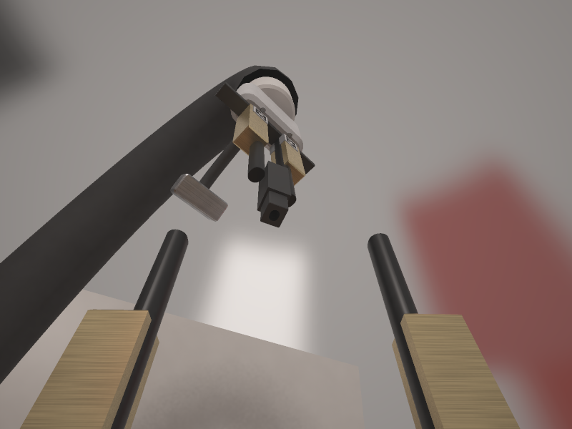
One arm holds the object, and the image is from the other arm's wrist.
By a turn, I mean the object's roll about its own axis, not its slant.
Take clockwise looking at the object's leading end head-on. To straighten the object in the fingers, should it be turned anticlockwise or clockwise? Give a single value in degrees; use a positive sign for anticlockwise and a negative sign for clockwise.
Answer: -20.3
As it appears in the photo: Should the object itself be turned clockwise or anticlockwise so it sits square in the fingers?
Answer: clockwise
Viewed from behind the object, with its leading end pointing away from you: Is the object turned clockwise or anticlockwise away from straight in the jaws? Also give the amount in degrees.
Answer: clockwise, 20.3°
